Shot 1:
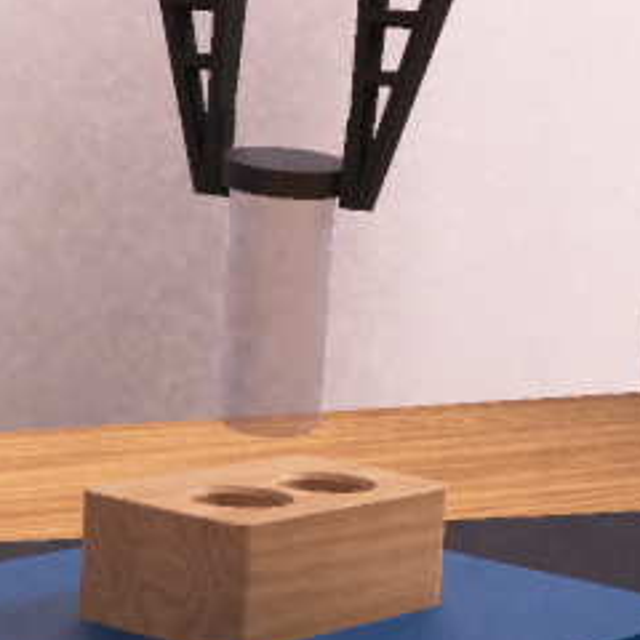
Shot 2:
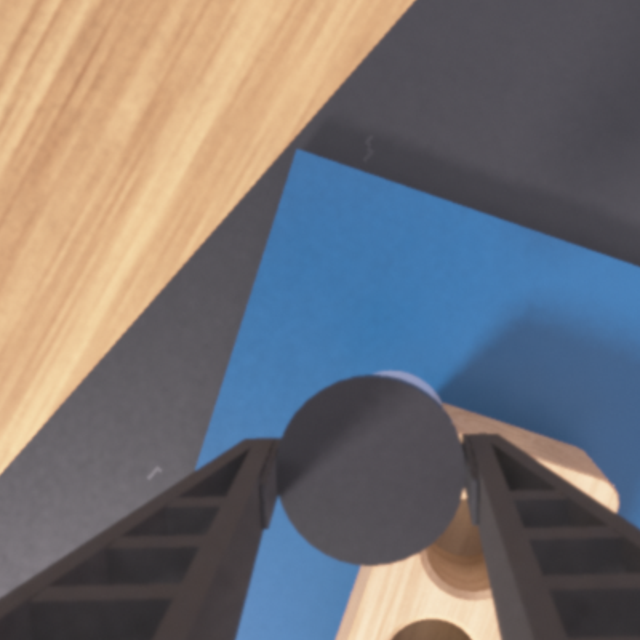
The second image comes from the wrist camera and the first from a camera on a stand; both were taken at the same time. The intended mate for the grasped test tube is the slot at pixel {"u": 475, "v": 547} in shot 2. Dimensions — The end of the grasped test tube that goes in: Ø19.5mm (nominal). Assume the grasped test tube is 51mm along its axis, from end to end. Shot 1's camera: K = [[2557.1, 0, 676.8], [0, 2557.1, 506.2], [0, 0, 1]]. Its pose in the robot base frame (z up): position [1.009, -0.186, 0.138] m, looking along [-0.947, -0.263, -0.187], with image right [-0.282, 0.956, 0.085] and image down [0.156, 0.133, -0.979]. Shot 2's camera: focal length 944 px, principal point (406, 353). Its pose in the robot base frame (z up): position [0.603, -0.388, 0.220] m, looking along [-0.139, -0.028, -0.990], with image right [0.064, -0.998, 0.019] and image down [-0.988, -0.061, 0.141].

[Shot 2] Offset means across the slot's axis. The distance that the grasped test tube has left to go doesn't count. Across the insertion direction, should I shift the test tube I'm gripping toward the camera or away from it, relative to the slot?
I should shift it away from the camera.

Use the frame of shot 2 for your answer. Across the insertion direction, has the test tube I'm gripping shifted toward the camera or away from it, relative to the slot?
It has shifted toward the camera.

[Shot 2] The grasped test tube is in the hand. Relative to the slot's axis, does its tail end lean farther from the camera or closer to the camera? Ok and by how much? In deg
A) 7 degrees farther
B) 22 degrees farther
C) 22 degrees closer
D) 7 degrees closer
D

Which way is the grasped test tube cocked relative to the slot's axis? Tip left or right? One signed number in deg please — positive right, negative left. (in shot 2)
2
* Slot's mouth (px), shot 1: (238, 496)
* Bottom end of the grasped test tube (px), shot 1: (267, 423)
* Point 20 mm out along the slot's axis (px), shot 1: (243, 400)
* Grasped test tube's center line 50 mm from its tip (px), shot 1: (285, 164)
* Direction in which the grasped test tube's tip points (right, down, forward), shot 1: [-0.11, 0.95, 0.30]
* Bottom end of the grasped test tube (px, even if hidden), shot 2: (391, 425)
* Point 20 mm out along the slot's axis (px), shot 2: (485, 584)
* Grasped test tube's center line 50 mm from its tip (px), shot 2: (370, 470)
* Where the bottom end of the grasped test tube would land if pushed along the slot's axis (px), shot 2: (391, 402)
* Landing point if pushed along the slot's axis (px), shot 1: (261, 532)

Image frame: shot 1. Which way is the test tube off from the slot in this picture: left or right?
right
